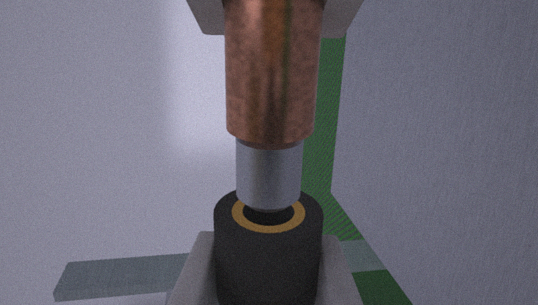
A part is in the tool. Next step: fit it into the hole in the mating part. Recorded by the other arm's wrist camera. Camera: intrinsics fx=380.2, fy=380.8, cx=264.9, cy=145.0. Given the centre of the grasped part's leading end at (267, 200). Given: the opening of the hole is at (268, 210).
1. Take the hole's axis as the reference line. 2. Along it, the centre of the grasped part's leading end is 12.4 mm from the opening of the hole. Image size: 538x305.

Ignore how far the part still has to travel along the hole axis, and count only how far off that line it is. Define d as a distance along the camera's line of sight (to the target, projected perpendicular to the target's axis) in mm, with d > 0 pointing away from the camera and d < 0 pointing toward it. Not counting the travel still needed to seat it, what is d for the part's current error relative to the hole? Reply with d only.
-15.7
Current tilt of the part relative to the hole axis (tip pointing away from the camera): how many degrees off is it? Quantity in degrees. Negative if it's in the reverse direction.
0.0
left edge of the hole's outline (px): (242, 210)
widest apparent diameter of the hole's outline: 52 px
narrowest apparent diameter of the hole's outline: 29 px
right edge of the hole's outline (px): (294, 211)
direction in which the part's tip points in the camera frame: [-0.02, 0.92, 0.39]
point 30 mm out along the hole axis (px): (271, 82)
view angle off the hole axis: 57.2 degrees
